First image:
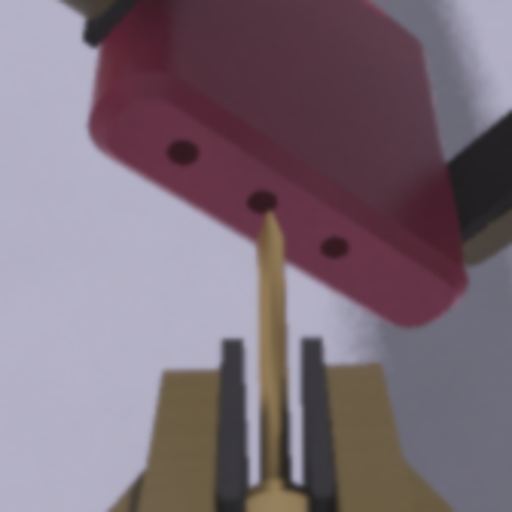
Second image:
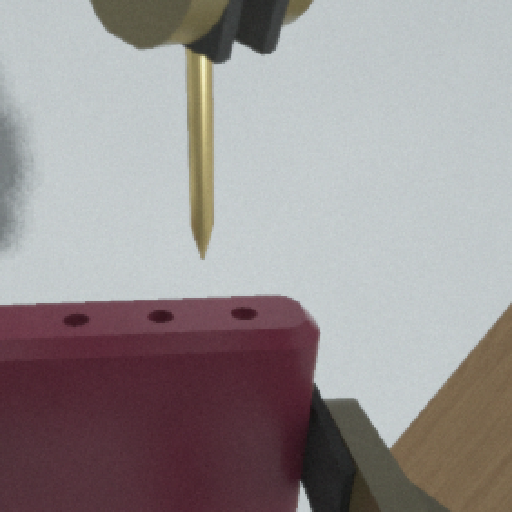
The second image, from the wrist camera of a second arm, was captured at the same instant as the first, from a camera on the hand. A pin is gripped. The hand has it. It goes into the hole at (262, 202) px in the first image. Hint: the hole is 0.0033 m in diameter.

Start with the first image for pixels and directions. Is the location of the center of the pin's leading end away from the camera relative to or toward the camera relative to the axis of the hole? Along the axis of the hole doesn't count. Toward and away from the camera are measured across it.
toward

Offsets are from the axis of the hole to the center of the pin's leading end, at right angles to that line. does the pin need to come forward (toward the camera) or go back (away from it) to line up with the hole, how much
back, 7.2 mm

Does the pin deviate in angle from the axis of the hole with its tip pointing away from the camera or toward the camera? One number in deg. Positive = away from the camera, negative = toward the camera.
-3

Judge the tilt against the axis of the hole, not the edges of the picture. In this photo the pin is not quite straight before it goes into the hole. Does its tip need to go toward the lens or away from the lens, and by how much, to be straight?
Away from the lens, 3°

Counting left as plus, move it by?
0.7 mm

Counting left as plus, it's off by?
-0.7 mm
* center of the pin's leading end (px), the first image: [269, 212]
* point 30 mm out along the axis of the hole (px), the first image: [267, 430]
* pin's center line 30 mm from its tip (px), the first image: [276, 484]
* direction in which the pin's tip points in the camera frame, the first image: [-0.08, -0.76, 0.65]
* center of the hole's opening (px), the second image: [160, 316]
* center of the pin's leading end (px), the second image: [202, 259]
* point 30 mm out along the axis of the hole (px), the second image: [157, 40]
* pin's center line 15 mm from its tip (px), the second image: [200, 109]
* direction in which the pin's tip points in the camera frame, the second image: [0.04, 0.85, 0.53]
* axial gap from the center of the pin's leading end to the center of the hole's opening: 9.8 mm
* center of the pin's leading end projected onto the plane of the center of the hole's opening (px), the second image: [200, 339]
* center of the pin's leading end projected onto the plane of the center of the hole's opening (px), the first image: [267, 147]

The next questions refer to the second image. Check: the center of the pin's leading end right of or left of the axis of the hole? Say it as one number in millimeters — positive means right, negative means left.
4.7

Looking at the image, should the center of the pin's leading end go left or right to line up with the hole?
left
